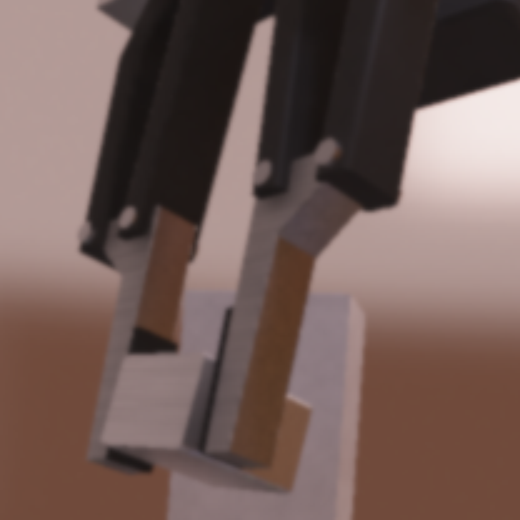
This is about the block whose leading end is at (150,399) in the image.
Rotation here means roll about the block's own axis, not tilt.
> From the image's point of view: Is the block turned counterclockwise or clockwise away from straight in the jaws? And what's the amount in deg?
5° clockwise
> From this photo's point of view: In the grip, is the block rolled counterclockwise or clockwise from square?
clockwise
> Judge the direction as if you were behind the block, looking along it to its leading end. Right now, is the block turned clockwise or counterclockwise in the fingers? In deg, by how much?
5° counterclockwise
